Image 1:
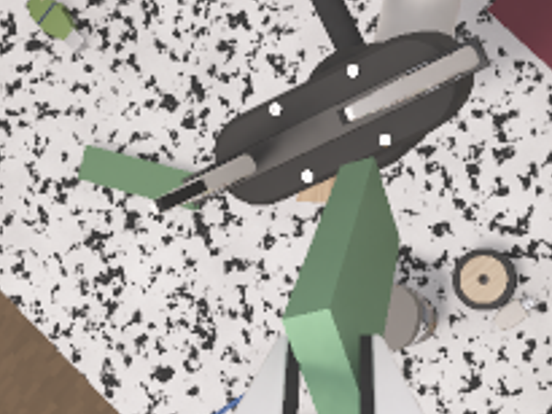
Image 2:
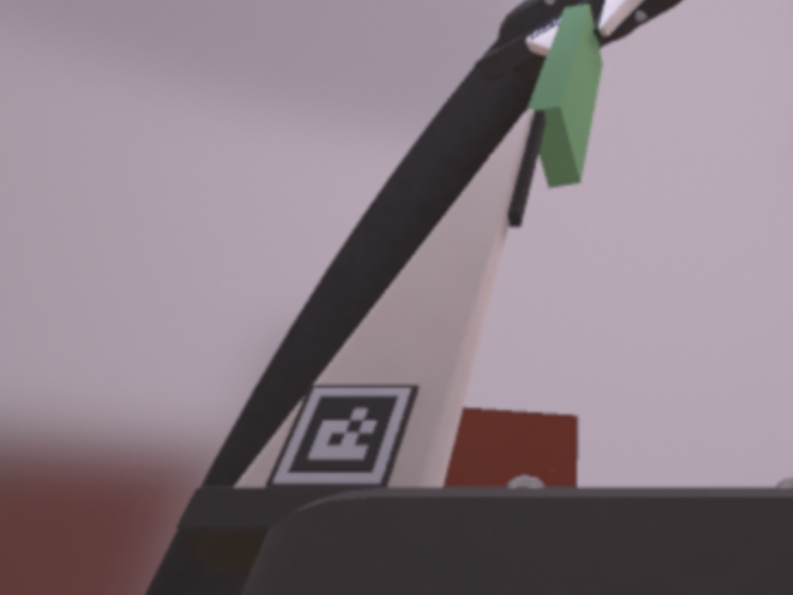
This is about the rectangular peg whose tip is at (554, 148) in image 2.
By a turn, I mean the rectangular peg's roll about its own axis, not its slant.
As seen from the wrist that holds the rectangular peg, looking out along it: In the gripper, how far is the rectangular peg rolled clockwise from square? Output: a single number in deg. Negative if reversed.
-18
